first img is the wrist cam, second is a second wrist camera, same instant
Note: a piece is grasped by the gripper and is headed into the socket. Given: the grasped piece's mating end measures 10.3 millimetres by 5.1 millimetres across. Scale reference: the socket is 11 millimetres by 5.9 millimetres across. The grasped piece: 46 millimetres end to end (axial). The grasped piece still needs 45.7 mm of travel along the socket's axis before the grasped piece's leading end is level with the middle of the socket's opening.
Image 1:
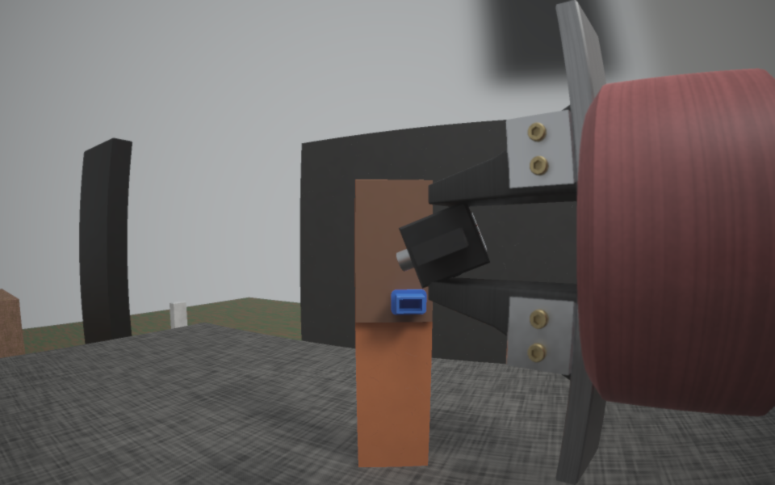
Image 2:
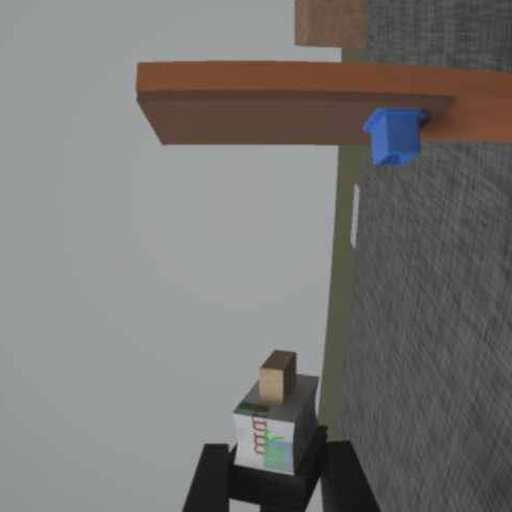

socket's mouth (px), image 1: (410, 305)
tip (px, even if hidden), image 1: (452, 241)
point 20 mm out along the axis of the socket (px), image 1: (415, 312)
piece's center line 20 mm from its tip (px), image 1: (447, 243)
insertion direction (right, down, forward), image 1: [-0.04, 0.00, 1.00]
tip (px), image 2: (278, 359)
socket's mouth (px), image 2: (396, 160)
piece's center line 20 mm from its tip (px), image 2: (278, 437)
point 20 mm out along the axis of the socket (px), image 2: (399, 241)
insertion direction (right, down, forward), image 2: [0.00, -0.99, 0.16]
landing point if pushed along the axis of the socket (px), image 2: (277, 147)
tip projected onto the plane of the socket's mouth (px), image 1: (433, 241)
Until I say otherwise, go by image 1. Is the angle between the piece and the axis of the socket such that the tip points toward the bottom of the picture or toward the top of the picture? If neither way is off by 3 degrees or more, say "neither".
neither
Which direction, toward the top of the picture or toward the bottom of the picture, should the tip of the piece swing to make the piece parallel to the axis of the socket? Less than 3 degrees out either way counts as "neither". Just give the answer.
neither
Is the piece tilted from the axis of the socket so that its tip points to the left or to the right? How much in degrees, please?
16 degrees right
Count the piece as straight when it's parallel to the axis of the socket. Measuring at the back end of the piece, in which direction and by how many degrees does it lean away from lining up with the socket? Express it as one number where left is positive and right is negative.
+16°
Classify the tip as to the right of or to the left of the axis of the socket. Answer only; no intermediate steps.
right
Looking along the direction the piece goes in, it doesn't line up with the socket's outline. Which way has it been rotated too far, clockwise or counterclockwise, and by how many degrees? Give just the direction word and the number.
counterclockwise 22
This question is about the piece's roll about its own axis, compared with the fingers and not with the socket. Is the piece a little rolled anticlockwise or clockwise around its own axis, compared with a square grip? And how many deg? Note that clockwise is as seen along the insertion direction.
21 degrees anticlockwise
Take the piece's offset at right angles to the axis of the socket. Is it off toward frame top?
Yes
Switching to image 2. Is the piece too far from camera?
No
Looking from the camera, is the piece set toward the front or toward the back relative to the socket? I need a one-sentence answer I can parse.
It is set toward the front.
